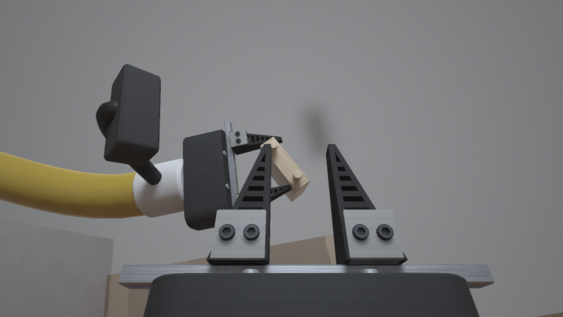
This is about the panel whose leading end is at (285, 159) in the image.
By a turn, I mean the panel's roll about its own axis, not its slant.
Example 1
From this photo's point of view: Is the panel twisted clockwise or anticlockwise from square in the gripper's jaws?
Anticlockwise
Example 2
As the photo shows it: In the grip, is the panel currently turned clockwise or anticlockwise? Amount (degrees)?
29° anticlockwise
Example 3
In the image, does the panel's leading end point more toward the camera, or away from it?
Toward
